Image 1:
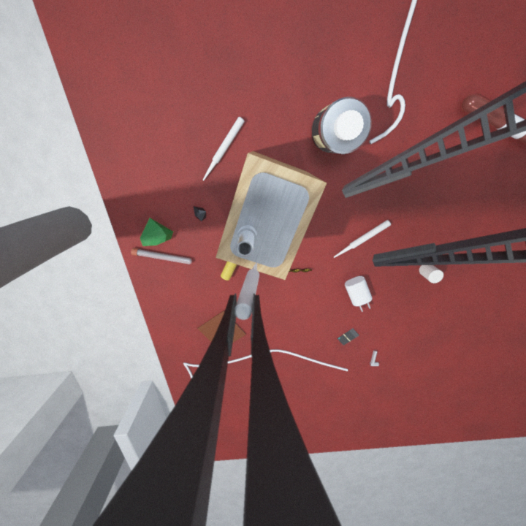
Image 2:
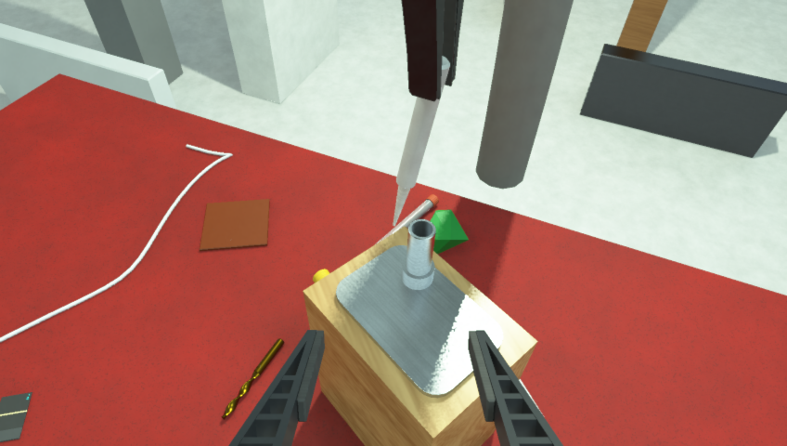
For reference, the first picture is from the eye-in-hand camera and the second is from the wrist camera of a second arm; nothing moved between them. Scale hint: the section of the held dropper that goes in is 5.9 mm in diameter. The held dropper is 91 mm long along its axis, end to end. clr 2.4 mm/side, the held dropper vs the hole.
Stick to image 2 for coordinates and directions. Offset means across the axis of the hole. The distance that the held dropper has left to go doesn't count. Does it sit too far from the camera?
No.

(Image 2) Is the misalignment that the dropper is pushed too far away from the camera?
No

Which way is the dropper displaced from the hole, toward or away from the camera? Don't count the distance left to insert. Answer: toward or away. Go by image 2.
toward

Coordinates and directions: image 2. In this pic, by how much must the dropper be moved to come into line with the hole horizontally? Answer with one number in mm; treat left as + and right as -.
-14 mm

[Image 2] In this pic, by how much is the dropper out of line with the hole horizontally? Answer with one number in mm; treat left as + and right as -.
+14 mm

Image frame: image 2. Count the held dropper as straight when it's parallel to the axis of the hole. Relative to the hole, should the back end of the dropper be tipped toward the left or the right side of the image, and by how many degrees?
Toward the left side, 8 degrees
